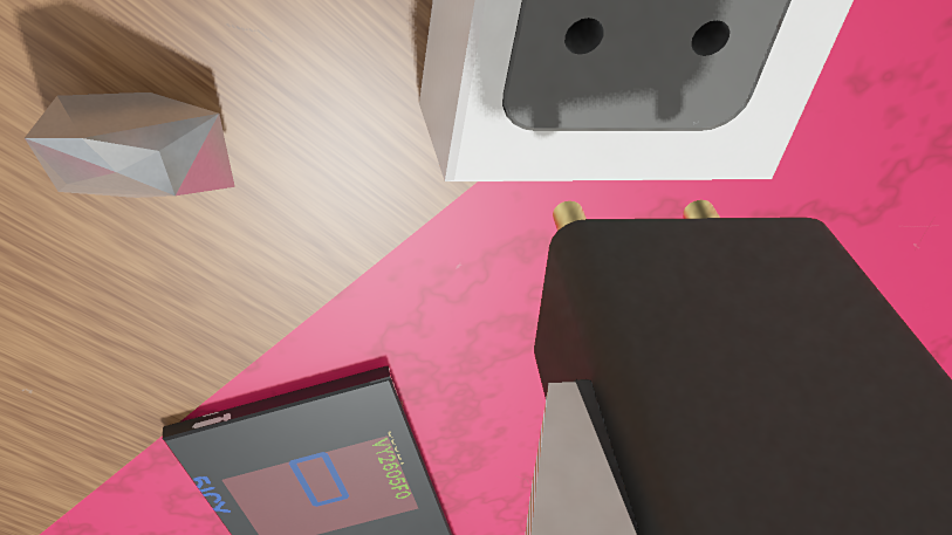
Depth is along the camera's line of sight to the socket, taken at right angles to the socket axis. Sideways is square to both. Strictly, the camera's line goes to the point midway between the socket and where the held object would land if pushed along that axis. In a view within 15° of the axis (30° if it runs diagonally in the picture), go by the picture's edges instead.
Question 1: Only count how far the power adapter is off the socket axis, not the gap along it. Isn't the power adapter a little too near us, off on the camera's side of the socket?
No

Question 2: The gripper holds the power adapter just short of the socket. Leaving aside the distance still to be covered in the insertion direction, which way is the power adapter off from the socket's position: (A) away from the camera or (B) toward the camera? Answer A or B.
A

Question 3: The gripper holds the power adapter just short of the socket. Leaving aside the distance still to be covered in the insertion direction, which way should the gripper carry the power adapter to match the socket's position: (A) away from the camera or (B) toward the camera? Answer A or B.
B

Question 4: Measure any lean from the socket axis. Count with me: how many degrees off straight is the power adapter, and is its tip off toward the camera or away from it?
7 degrees, away from the camera.

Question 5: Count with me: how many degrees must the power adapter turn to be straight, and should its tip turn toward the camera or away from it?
7 degrees, toward the camera.

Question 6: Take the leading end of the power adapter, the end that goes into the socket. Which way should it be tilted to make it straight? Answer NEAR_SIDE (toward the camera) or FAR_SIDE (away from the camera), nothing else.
NEAR_SIDE

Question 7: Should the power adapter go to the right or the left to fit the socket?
It should go to the right.

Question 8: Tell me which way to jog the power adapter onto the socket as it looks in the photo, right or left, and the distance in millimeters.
Right, 16 millimeters

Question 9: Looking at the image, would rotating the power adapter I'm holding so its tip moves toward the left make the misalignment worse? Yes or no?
No

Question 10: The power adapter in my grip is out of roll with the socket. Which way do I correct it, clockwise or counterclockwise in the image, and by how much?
Clockwise, by 4°.

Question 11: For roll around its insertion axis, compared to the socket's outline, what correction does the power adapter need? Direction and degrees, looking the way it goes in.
Clockwise 4°

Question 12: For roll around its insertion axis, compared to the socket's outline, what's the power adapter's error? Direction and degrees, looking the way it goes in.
Counterclockwise 4°
